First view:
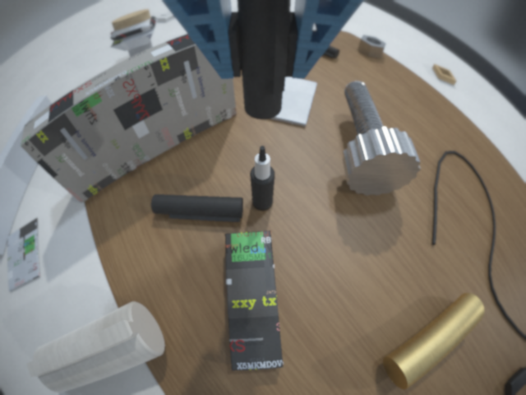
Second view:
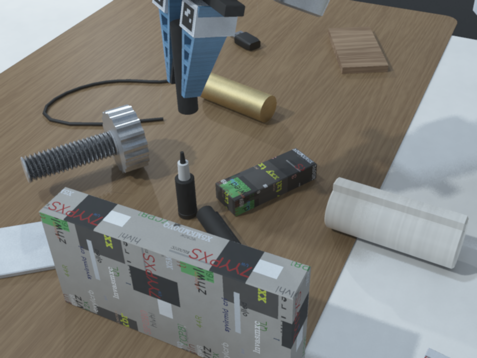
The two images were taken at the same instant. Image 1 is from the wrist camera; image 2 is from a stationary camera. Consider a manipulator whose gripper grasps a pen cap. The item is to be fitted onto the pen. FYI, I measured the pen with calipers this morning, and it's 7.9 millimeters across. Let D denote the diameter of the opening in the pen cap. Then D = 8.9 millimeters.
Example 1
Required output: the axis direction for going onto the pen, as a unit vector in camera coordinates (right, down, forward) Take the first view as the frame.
[0.00, 0.47, 0.88]
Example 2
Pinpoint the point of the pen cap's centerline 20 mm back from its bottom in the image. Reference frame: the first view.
(263, 55)
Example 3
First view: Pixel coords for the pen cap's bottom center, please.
(263, 107)
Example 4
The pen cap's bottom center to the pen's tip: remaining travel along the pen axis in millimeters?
29.6 mm
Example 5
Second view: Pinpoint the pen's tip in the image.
(181, 152)
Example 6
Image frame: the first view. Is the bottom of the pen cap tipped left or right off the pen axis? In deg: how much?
0°
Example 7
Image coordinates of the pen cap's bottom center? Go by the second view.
(188, 109)
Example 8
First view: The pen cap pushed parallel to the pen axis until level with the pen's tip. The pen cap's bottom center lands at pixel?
(263, 160)
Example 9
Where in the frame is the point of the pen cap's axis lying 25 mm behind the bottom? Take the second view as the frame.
(185, 73)
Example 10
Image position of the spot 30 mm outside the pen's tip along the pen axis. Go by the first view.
(262, 94)
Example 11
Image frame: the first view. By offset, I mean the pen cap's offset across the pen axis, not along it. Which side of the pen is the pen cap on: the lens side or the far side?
the lens side
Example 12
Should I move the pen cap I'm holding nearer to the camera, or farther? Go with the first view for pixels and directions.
I should move it farther.
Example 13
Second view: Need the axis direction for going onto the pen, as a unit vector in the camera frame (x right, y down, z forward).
[0.02, 0.78, 0.62]
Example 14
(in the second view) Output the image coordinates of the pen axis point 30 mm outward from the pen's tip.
(178, 112)
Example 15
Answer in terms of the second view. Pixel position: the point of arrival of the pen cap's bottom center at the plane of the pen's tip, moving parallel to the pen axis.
(191, 148)
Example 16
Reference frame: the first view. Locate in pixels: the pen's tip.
(262, 147)
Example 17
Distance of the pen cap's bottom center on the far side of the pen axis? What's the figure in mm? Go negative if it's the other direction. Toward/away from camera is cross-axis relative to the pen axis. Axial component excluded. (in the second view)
3.0
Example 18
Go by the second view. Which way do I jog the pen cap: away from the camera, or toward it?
toward
